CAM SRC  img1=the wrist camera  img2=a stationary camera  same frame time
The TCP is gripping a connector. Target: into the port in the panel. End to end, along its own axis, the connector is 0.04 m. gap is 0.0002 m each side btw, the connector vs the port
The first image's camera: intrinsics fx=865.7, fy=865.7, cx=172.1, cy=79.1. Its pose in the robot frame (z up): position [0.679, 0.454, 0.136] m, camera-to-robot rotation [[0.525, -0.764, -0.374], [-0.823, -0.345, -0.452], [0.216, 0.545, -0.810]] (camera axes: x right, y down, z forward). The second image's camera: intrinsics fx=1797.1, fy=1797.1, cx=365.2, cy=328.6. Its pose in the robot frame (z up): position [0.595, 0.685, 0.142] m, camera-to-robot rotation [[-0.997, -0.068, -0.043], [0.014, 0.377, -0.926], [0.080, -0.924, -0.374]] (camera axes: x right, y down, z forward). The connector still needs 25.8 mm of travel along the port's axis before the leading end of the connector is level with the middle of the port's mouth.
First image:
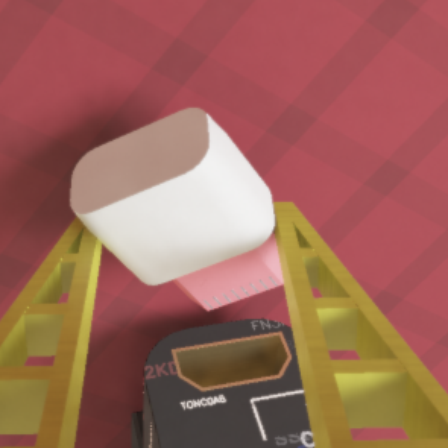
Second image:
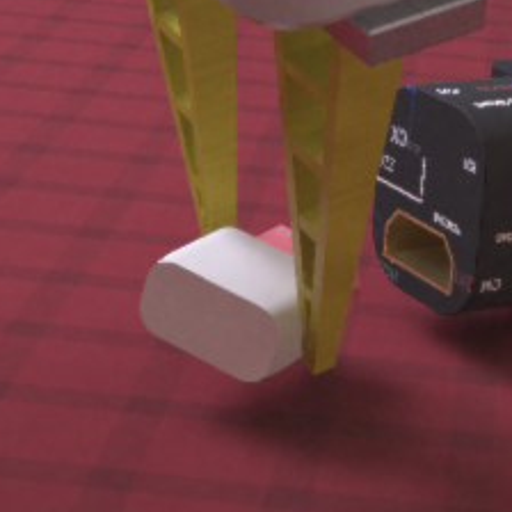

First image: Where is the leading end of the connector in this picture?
(243, 277)

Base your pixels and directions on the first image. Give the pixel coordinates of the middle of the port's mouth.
(234, 361)

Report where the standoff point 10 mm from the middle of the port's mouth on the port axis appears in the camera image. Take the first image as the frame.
(237, 330)

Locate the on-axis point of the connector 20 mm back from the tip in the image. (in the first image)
(194, 223)

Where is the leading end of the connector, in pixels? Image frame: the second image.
(309, 263)

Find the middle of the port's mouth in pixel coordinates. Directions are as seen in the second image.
(418, 248)

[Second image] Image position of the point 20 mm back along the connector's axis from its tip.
(261, 291)

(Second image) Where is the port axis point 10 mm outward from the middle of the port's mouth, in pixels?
(377, 254)

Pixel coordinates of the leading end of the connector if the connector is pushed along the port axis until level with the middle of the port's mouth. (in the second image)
(418, 248)

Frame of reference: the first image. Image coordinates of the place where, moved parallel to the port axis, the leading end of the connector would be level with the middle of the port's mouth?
(234, 361)

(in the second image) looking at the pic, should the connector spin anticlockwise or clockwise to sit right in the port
anticlockwise

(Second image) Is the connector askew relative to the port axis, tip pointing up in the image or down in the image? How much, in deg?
11° up

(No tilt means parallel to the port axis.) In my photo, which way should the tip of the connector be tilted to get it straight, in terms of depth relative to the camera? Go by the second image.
Toward the camera

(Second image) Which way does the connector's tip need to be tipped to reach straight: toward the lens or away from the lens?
Toward the lens, by 31°.
